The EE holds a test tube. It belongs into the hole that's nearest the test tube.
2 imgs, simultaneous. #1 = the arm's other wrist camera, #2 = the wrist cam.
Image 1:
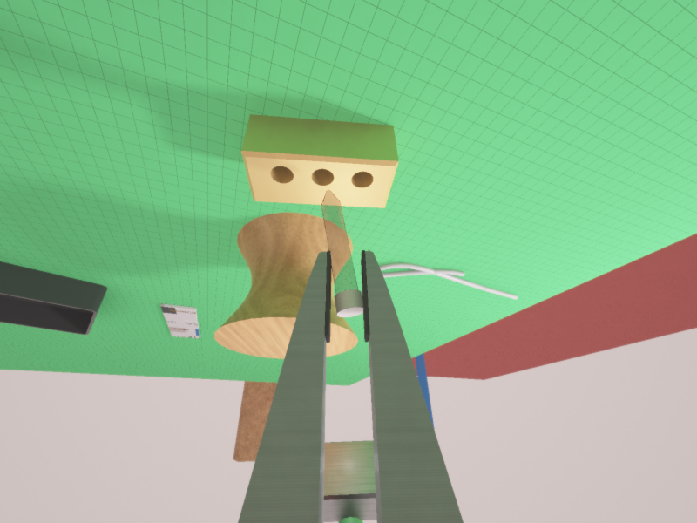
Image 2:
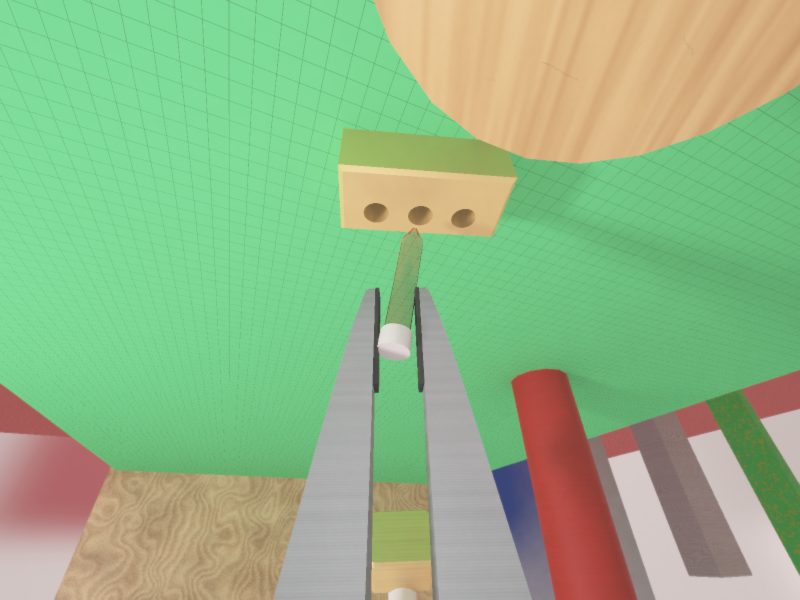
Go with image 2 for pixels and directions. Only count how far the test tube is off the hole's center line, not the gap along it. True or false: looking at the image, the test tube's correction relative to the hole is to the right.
True

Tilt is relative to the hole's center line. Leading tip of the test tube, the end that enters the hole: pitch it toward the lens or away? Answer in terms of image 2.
Toward the lens

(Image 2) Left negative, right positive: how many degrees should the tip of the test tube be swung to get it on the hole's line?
-9°

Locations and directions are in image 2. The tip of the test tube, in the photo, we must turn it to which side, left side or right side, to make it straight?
left

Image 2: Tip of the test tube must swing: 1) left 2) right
1
